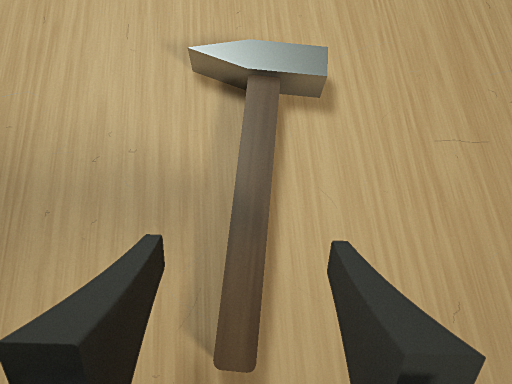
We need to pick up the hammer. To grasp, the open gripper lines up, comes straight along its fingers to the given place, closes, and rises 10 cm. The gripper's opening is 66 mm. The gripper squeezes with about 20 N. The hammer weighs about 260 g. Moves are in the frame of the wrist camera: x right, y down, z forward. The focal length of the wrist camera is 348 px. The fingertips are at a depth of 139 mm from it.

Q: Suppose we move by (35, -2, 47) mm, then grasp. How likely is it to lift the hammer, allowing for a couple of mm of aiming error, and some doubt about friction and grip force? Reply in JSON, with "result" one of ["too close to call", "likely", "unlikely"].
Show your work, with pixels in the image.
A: Open fingertips: (253, 231) and (376, 235)
Their height above the table: 7 mm
Way in: a finger hits the hammer at (240, 267).
Answer: {"result": "unlikely"}
